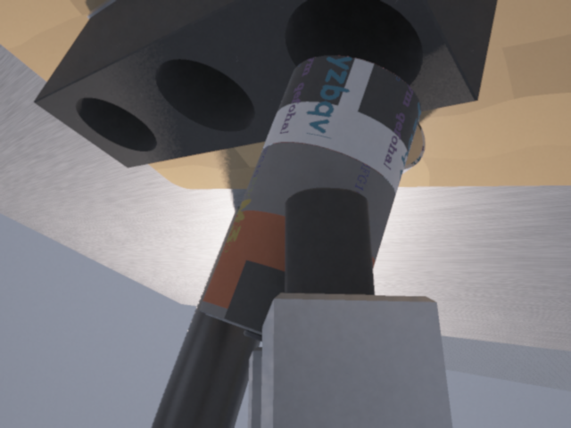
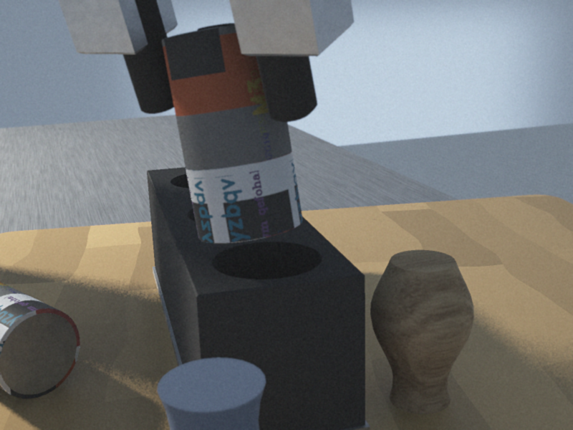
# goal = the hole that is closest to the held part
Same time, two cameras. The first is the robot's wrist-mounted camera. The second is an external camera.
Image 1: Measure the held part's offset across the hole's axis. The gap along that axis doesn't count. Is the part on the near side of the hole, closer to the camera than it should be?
No
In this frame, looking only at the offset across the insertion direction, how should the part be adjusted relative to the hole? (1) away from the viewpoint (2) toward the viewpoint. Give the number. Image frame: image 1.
2
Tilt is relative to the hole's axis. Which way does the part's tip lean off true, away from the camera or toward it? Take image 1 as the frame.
Toward
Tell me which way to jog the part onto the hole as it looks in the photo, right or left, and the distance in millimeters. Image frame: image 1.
Left, 4.4 millimeters
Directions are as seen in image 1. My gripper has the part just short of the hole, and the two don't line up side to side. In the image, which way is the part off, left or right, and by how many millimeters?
Right, 4.4 mm
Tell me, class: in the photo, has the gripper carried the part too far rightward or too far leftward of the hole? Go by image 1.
It has carried it too far rightward.
